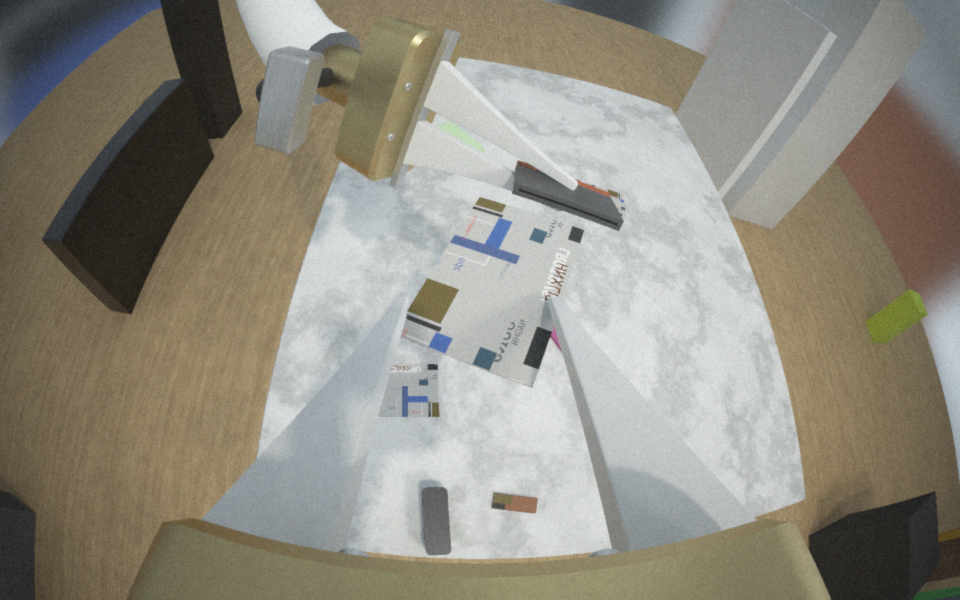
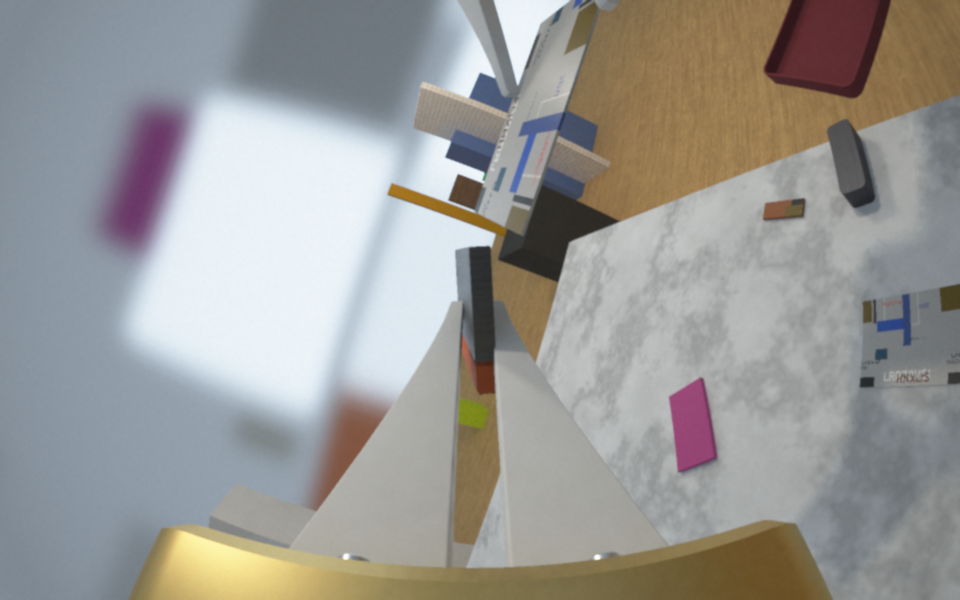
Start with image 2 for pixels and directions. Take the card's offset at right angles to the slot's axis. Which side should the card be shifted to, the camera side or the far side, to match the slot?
The far side, 17.4 mm.

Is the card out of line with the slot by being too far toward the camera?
Yes

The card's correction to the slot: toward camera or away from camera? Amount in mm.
Away from camera, 17.4 mm.

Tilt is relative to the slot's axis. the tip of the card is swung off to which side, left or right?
left

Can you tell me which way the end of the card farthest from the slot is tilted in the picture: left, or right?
Right

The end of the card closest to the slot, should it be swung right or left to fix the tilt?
It should be swung right.

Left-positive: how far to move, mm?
9.2 mm

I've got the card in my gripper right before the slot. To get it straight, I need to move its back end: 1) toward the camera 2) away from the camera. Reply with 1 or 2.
2
